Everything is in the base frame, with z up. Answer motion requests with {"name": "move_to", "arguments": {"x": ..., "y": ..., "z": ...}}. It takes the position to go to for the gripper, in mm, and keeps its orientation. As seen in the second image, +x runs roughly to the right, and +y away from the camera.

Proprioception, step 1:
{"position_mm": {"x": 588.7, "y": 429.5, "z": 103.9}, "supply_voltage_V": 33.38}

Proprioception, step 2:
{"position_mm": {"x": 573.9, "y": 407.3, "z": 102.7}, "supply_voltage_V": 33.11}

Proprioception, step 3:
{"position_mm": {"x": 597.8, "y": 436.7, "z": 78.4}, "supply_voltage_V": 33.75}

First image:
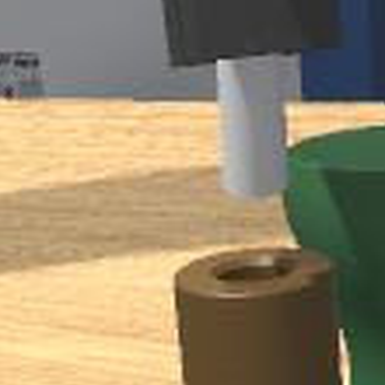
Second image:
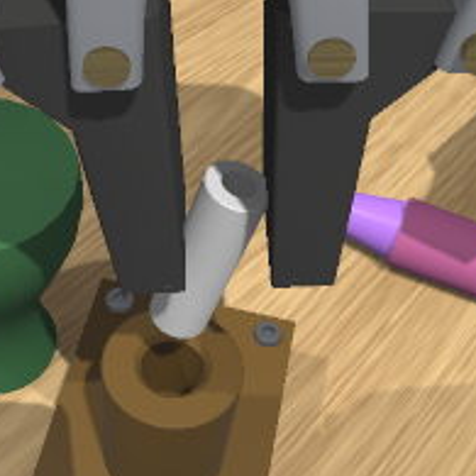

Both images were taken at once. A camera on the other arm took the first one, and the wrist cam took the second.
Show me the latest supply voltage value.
33.75 V

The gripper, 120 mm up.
{"name": "move_to", "arguments": {"x": 597.8, "y": 436.7, "z": 198.4}}

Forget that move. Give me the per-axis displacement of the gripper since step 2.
{"x": 23.9, "y": 29.4, "z": -24.3}

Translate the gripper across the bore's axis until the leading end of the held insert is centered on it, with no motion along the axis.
{"name": "move_to", "arguments": {"x": 598.0, "y": 435.3, "z": 78.4}}
